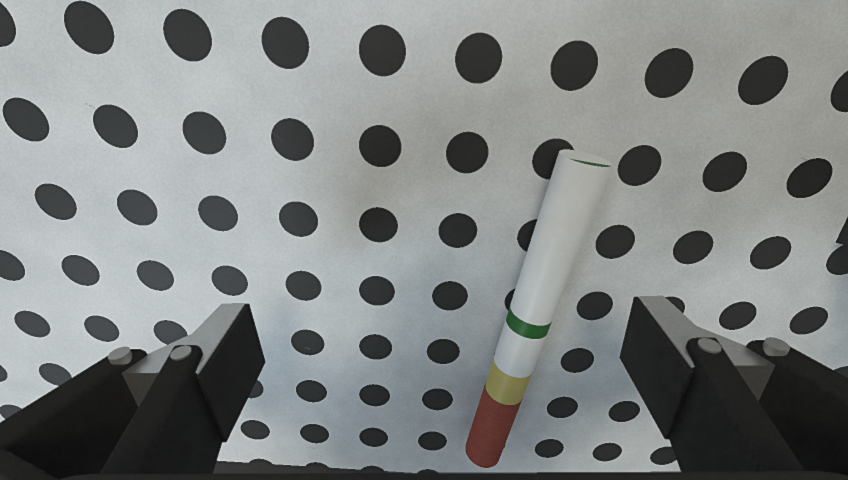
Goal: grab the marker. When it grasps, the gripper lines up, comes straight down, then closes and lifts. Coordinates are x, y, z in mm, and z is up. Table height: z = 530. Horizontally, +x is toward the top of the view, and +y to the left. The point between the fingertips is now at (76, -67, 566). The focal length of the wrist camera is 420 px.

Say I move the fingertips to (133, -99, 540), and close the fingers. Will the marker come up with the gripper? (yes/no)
no

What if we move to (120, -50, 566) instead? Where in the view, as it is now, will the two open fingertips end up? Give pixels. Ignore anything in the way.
(160, 199) and (594, 188)

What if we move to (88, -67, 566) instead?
(251, 302) and (634, 295)
